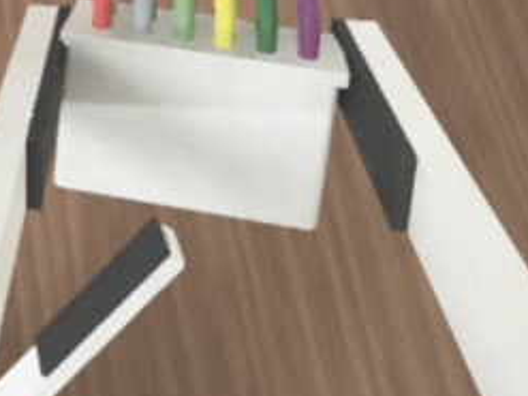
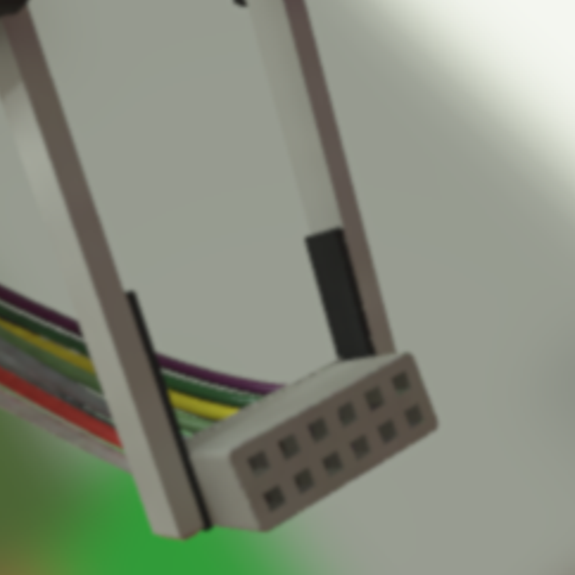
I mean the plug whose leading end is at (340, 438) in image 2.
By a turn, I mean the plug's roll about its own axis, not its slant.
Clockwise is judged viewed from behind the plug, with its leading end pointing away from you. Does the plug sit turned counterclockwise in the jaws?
No
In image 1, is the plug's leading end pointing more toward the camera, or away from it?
Away
